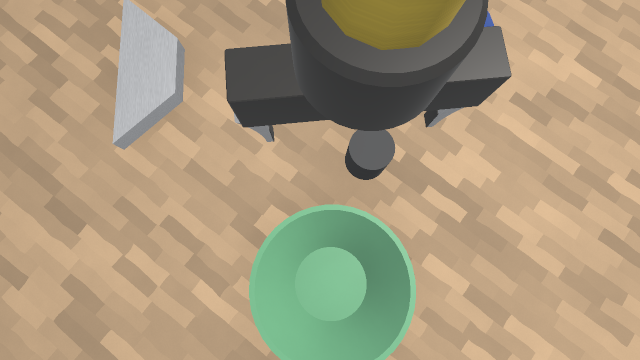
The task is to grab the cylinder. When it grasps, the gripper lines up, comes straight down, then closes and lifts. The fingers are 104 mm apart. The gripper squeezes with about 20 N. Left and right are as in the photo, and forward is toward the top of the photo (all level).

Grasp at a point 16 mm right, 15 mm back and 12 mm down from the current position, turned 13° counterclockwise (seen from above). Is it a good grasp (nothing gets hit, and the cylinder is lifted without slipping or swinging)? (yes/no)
yes
